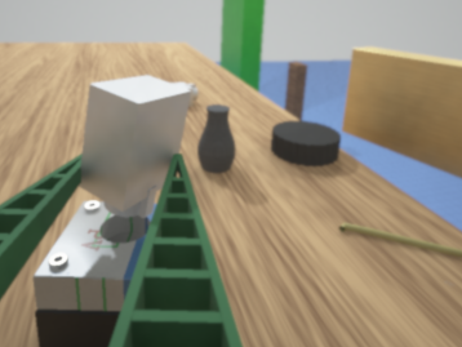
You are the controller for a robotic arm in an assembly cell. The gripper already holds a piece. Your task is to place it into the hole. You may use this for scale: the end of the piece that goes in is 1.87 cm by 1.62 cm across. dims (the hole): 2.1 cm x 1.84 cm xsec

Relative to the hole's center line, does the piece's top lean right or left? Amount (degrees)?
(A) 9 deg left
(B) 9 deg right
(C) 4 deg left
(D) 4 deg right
B
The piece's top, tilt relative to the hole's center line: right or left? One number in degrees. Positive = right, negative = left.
9
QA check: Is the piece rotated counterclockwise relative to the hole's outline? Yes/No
No
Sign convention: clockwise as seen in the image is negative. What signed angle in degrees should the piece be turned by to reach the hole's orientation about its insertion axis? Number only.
28
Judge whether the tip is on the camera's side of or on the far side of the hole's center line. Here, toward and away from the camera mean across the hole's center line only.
Far side
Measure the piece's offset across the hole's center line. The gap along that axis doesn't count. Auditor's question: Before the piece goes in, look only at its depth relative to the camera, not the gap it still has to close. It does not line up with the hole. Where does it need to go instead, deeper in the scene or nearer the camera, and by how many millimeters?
Nearer the camera, 2 mm
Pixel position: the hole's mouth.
(125, 226)
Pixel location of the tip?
(126, 204)
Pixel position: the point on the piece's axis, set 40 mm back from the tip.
(141, 102)
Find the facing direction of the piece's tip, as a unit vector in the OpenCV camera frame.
[-0.20, 0.94, 0.26]
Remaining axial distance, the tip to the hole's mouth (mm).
8 mm
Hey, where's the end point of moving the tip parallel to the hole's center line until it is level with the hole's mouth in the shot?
(126, 223)
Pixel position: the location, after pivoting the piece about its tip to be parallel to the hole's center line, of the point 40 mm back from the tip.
(122, 100)
